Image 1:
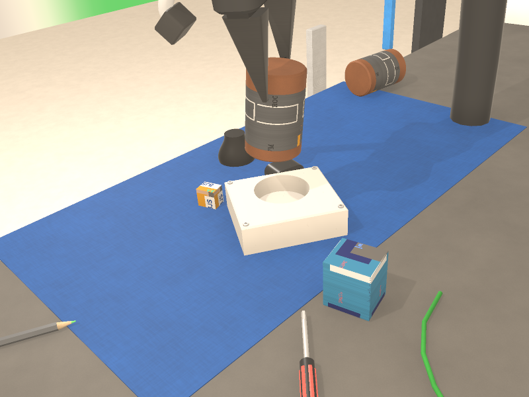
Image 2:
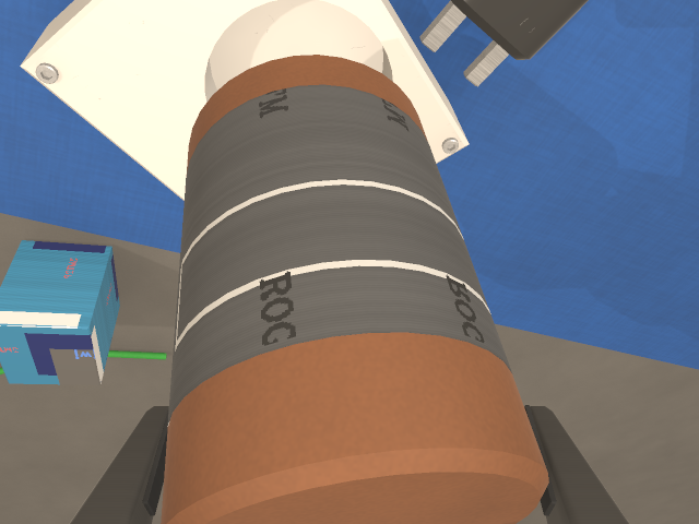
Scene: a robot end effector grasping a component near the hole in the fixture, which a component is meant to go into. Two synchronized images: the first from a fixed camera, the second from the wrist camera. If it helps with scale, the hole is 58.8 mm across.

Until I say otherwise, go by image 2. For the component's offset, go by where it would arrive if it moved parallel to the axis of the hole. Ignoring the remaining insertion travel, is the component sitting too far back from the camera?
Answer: No.
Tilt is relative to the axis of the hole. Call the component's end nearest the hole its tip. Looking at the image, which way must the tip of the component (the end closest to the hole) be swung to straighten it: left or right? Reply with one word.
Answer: right
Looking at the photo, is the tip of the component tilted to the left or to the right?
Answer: To the left.
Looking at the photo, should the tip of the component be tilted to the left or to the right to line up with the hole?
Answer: To the right.
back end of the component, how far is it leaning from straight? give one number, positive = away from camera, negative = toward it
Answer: +5°
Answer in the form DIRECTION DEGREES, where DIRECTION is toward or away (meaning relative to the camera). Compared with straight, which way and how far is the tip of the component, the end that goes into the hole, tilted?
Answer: toward 5
